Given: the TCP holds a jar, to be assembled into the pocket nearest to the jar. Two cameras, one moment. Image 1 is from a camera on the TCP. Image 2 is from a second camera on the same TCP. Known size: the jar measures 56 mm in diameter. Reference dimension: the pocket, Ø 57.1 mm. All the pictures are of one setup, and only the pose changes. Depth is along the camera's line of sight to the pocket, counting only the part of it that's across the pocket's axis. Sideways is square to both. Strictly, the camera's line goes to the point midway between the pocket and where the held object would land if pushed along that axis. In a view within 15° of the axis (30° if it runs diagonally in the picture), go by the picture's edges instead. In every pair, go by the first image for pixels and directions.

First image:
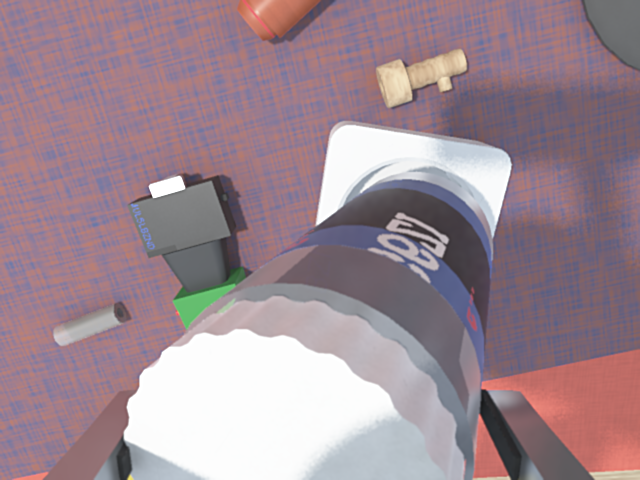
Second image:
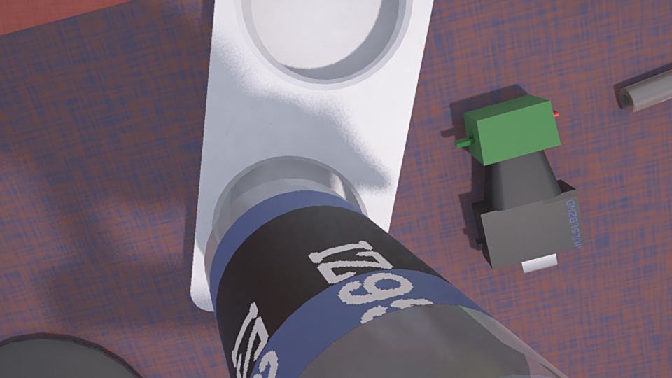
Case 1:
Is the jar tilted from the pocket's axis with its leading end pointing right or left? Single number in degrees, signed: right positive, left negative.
17
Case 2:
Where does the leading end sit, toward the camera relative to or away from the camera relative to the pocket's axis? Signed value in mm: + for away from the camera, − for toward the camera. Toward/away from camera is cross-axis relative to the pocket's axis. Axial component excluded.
-0.2
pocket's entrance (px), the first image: (406, 230)
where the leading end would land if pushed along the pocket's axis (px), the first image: (406, 229)

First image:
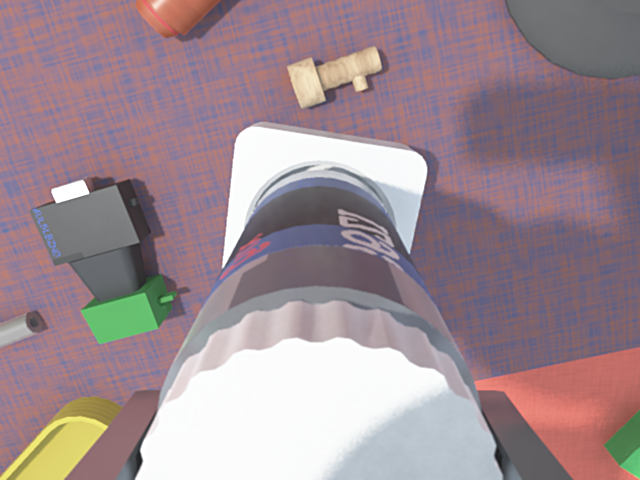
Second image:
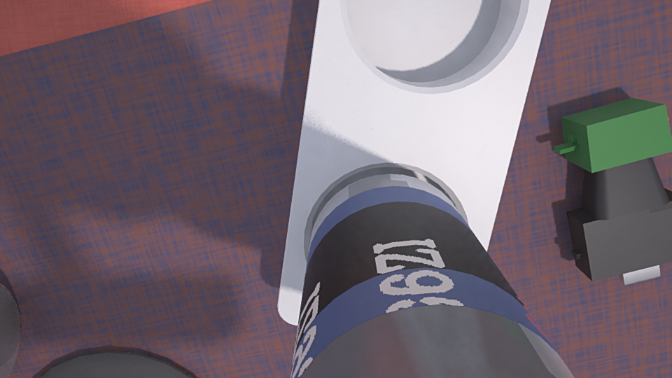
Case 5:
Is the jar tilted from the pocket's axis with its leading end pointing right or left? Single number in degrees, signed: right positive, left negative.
0
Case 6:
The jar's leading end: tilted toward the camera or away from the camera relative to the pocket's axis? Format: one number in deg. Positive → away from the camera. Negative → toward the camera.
0
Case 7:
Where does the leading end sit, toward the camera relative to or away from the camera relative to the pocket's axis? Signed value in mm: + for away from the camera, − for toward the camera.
0.1
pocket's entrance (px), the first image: (320, 237)
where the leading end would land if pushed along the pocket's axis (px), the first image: (320, 237)

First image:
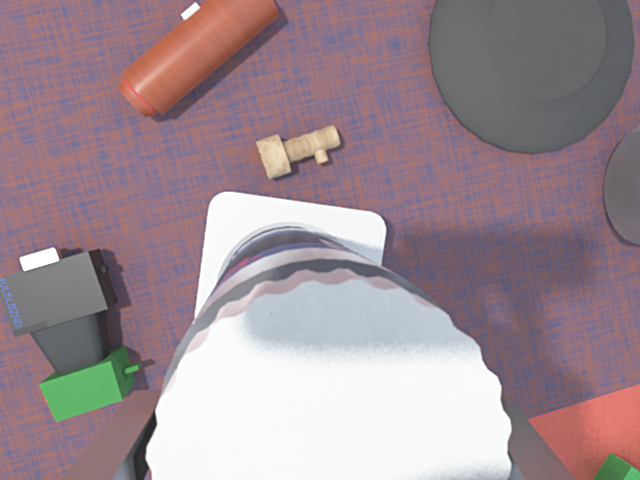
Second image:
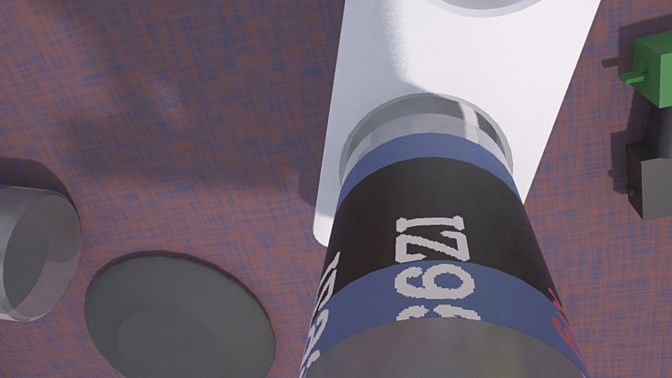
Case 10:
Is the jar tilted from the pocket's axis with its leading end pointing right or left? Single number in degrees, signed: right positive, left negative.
0
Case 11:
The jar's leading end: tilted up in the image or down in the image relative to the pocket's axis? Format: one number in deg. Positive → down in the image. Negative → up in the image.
0
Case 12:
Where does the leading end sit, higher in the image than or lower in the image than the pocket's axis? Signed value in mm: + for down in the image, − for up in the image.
-0.4
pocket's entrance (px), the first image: (289, 295)
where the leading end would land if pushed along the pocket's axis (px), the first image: (289, 294)

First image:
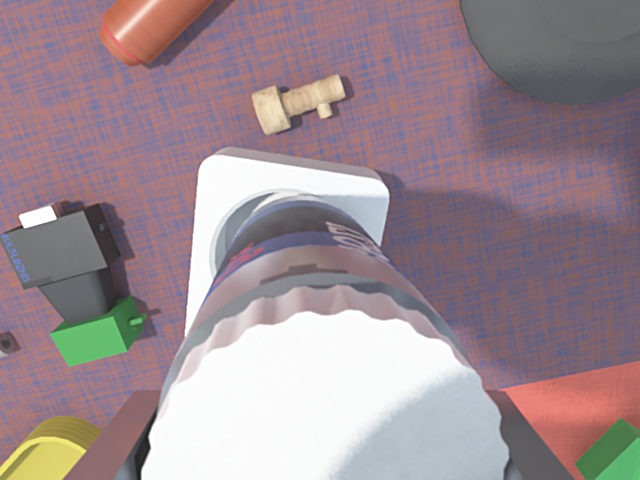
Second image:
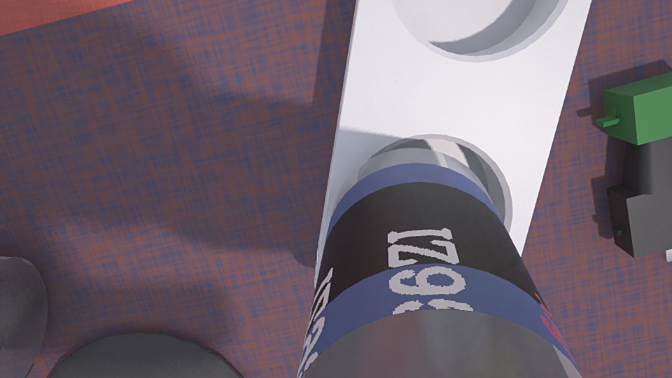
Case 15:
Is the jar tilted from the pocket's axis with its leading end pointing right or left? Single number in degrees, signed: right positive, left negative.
-3
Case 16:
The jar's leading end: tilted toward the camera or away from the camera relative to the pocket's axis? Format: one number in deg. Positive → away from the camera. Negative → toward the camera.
6
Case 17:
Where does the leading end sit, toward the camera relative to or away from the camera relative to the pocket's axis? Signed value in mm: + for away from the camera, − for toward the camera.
-1.4
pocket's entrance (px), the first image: (284, 262)
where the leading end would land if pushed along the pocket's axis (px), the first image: (301, 262)

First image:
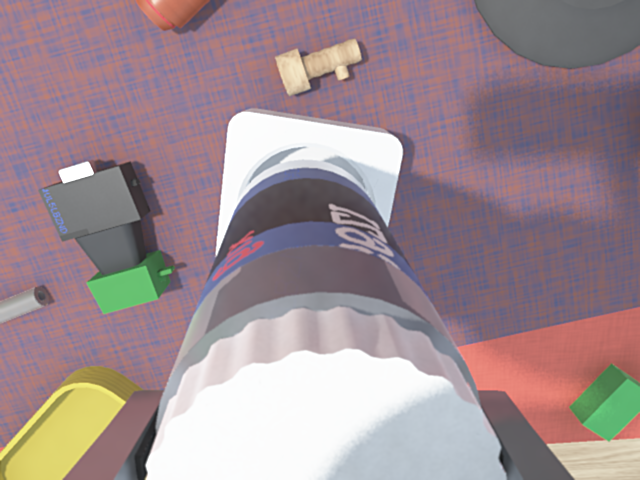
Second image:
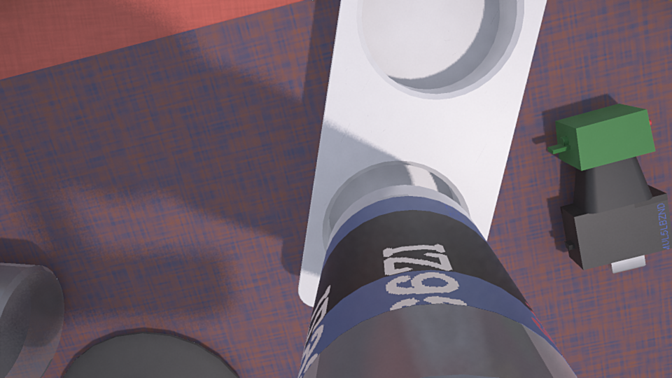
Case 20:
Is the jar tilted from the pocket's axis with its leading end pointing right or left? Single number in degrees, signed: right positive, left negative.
-2
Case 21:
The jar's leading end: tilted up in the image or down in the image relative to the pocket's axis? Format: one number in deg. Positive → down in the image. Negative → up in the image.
-2
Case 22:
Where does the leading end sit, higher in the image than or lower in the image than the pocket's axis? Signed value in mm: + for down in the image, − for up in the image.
0.0
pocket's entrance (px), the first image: (306, 213)
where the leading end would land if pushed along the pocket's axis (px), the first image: (306, 213)
